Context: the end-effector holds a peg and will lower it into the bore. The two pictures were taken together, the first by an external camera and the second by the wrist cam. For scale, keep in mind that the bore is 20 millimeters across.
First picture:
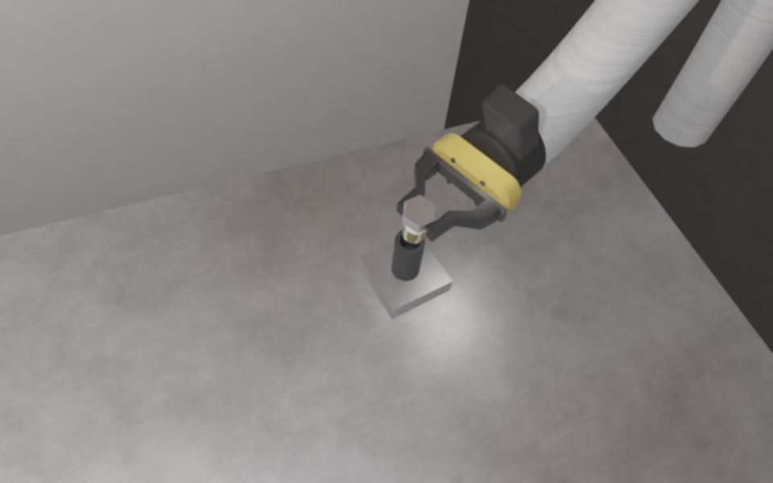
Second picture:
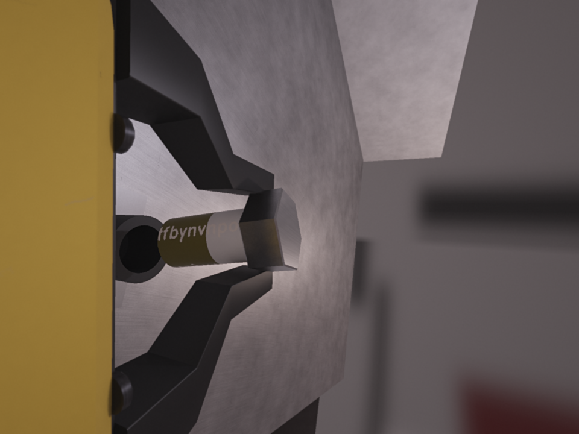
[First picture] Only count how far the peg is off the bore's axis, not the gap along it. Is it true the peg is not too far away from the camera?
Yes

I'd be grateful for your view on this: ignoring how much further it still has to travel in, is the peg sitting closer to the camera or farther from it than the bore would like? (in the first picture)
closer

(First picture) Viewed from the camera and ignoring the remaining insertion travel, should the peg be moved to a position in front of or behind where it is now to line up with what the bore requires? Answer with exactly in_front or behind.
behind

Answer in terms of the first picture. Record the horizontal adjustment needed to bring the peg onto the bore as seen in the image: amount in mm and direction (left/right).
2.0 mm left

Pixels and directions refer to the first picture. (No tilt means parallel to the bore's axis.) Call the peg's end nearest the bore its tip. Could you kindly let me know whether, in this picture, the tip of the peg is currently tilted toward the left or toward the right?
The tip is tilted toward the left.

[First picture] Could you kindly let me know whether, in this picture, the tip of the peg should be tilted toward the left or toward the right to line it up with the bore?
The tip should be tilted toward the right.

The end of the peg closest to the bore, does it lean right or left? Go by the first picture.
It leans left.

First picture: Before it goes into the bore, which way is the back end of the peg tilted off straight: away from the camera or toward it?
The back end is tilted 10.6° toward the camera.

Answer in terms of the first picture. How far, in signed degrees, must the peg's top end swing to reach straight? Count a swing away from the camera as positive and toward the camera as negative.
+10.6°
